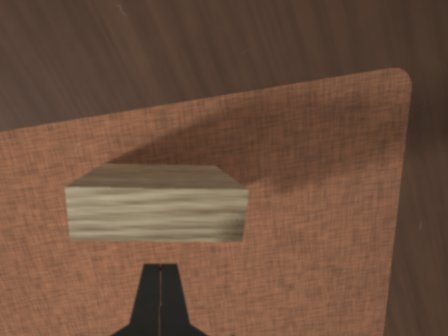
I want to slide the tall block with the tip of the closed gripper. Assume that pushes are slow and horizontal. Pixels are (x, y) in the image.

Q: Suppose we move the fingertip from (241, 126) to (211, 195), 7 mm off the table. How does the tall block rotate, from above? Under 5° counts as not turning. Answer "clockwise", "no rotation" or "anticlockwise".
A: clockwise
